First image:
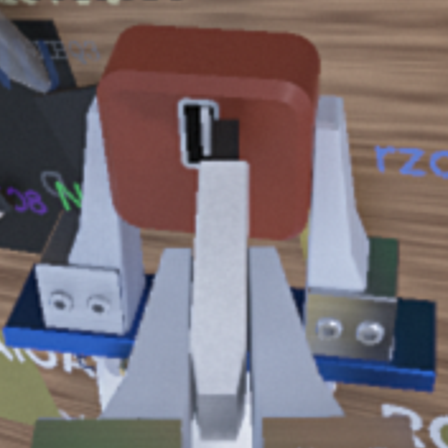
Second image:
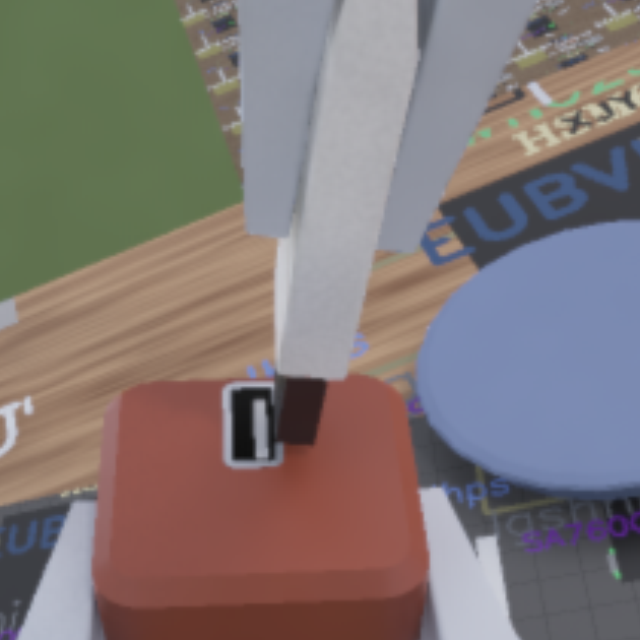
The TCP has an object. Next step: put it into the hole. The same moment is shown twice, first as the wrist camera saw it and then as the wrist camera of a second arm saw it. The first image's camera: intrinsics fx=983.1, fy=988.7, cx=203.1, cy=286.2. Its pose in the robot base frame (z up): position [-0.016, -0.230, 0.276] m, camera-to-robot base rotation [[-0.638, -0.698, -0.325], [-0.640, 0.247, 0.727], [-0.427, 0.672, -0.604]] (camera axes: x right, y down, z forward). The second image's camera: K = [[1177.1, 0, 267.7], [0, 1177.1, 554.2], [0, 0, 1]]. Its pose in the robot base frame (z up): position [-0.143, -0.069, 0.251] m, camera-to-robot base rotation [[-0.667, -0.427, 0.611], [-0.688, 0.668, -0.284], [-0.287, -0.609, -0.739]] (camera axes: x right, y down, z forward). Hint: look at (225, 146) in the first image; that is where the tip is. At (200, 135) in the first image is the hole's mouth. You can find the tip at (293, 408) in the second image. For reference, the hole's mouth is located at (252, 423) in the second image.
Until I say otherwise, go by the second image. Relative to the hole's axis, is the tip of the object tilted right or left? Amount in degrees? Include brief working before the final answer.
Tip at (293, 408)
30 mm back along its center line: (335, 182)
If it were straight, that would be at (292, 174)
The difference has a component of 42.4 px right
At about 10.52 px/mm, that's 42.4 / 10.52 = 4.0 mm
Its tail end leans asin(4.0 / 30) = 8° that way, so its tip points left
Answer: left, 8 degrees
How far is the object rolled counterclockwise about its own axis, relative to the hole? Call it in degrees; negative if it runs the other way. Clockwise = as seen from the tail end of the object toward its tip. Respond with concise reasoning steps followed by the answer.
Across its tip, its midline runs from (273, 406) to (312, 409)
Matched to the hole, that would run from (274, 406) to (312, 409)
So it's rolled about 1° clockwise
Answer: -1
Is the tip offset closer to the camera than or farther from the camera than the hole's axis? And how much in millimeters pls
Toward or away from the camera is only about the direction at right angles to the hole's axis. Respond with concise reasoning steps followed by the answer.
The second image: tip at (293, 408), hole at (252, 423)
The first image: tip at (225, 146), hole at (200, 135)
Let g be the gap along the axis, d the offset away from the second image's camera, and s the offset to the right in the second image
s ≈ 4.7 mm
In the second image it looks 1.6 mm out along the axis: 0.73 g + 0.68 d - 0.02 s = 1.6
In the first image it looks 0.7 mm out along the axis: 0.63 g - 0.75 d - 0.19 s = 0.7
Solving: g = 2.4 mm, d = -0.1 mm
Answer: closer, 0.1 mm
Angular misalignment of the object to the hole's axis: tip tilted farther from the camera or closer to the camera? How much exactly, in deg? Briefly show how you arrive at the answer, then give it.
If it were straight, the object would be seen about 48° from end-on
It's seen about 46° from end-on
Its tail end leans 48 - 46 = 2° closer to the camera, so its tip points farther from the camera
Answer: farther, 2 degrees
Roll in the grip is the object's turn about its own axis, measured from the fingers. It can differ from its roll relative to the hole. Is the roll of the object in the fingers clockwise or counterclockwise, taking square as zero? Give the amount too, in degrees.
0 degrees
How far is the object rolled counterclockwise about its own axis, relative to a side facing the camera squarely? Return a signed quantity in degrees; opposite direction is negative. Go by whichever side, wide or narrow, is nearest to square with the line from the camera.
9
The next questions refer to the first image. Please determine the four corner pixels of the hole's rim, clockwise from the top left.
(183, 103), (213, 105), (216, 165), (187, 163)
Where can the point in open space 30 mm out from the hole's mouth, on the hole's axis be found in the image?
(164, 262)
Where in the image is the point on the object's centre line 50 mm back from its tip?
(218, 399)
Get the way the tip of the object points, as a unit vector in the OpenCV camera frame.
[0.04, -0.75, 0.66]
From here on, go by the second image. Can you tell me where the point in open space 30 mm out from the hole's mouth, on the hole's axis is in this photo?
(243, 196)
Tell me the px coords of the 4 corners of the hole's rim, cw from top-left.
(230, 388), (272, 386), (276, 461), (231, 462)
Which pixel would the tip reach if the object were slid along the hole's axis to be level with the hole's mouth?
(293, 423)
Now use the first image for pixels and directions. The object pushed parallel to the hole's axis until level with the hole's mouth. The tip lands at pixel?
(228, 138)
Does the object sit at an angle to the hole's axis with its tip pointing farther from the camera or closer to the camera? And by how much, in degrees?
closer, 1 degree
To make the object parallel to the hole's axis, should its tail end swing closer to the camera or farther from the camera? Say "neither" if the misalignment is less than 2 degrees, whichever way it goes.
neither
